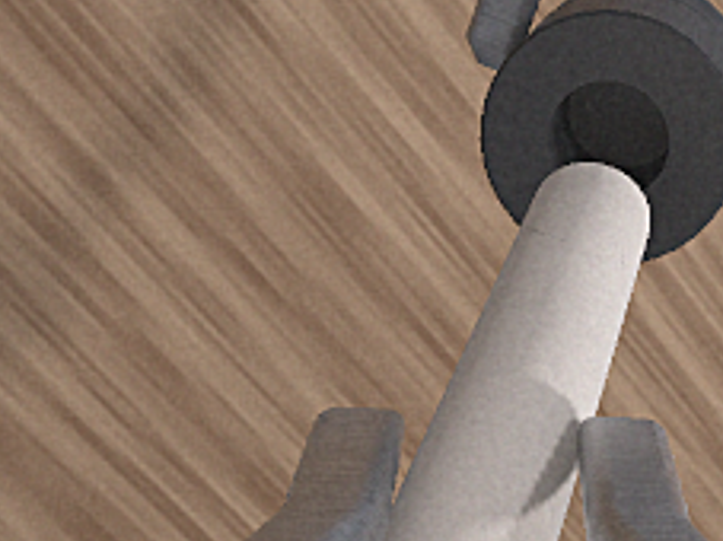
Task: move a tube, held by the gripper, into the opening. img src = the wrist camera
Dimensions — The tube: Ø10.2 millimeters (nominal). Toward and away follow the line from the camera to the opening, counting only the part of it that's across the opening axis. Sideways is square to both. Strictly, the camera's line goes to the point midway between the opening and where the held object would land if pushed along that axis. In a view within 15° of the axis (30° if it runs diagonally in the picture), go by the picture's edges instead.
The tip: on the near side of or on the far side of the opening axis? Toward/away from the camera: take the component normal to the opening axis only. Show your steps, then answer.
Tip at [590, 217], opening at [608, 140]
Gap along the axis ≈ 10.2 mm
Pushed straight in, it lands at [606, 187]
Its miss has a component of 42.4 px to the far side
Scale that way ≈ 10.65 px/mm
Offset = 42.4 / 10.65 = 4.0 mm
Final answer: far side
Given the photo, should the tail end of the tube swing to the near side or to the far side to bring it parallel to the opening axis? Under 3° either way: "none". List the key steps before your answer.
Tip at [590, 217]
30 mm back along its center line: [524, 393]
If it were straight, that would be at [530, 334]
The difference has a component of 56.3 px to the far side
At about 13.47 px/mm, that's 56.3 / 13.47 = 4.2 mm
Its tail end leans asin(4.2 / 30) = 8° that way, so its tip points to the near side
Final answer: near side
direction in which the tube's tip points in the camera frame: [0.16, -0.37, 0.92]
